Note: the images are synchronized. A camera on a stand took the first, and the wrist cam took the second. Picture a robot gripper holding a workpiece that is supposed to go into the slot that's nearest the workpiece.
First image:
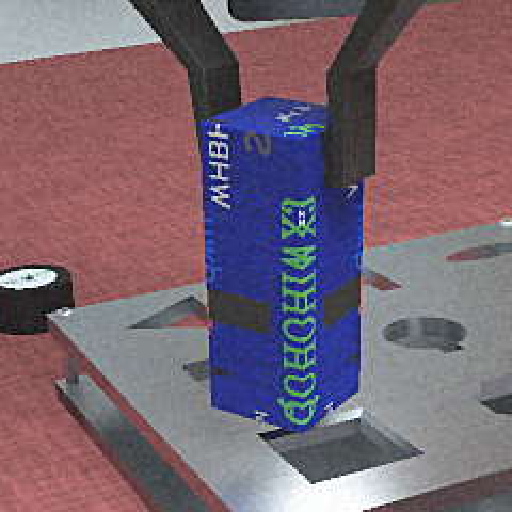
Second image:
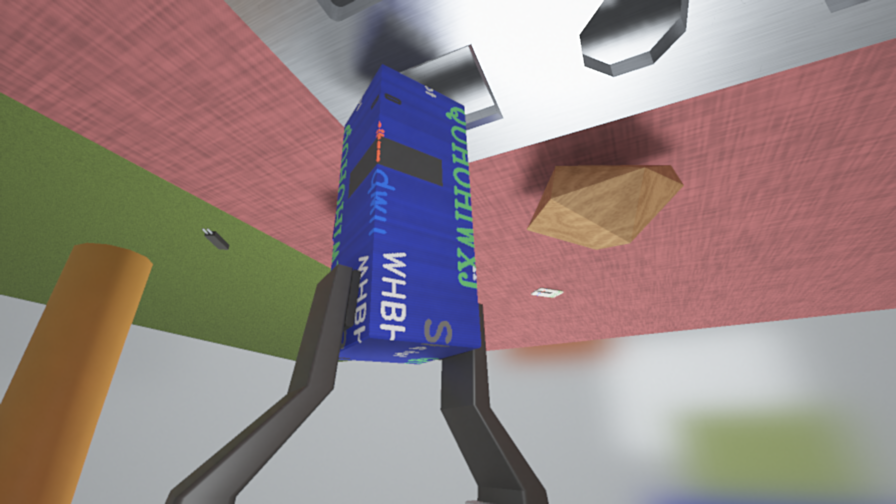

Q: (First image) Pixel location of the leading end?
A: [286, 400]
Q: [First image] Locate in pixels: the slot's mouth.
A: [338, 443]
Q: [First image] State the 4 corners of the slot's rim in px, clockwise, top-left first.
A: [265, 435], [360, 411], [415, 452], [315, 480]
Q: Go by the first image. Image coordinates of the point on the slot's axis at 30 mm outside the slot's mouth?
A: [336, 350]
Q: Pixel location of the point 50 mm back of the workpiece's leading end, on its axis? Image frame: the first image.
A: [284, 239]
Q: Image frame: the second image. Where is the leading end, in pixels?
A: [403, 114]
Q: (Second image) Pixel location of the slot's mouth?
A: [444, 101]
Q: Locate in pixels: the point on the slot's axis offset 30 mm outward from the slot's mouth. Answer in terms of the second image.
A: [444, 162]
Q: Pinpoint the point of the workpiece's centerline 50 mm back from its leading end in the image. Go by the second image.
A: [401, 239]
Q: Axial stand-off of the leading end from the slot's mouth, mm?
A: 13 mm
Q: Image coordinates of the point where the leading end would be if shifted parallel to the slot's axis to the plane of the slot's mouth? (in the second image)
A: [404, 89]
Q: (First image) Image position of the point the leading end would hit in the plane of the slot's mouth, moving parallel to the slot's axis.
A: [287, 438]
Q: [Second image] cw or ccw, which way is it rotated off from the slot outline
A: ccw
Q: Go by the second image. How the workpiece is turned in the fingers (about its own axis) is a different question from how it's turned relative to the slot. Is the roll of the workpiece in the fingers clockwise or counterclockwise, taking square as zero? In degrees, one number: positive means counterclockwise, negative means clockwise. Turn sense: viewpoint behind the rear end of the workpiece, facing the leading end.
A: 0
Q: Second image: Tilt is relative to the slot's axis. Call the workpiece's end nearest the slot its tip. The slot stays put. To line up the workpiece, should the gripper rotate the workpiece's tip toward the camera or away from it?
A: Rotate the tip 2° away from the camera.
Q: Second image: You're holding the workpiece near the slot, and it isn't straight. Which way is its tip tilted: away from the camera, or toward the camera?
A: toward
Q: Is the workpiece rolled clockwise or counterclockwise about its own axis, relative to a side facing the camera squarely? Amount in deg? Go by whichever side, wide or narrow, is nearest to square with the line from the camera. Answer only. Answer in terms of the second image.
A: clockwise, 28°
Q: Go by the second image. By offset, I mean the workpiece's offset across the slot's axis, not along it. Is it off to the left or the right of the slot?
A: left
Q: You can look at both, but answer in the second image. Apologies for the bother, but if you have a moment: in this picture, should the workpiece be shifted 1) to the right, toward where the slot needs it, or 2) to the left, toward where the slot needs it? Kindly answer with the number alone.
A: 1
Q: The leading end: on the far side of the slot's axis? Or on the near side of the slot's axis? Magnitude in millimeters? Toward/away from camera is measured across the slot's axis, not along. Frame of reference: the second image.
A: near side, 4 mm
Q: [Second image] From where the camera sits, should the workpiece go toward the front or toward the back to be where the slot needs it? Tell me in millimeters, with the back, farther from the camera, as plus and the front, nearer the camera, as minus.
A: +4 mm
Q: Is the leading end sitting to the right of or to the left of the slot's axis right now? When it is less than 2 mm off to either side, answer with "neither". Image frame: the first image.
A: left
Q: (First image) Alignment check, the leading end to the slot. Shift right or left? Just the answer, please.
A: right
